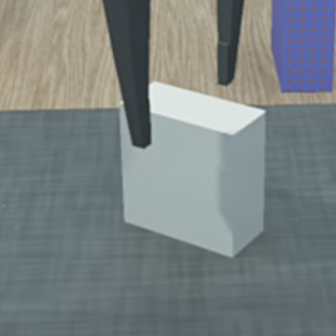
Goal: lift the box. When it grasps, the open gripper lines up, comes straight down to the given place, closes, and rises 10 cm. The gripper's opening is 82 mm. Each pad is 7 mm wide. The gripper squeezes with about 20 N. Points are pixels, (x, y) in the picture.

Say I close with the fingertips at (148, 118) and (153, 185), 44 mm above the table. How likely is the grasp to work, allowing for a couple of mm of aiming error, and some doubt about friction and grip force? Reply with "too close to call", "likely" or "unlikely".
too close to call
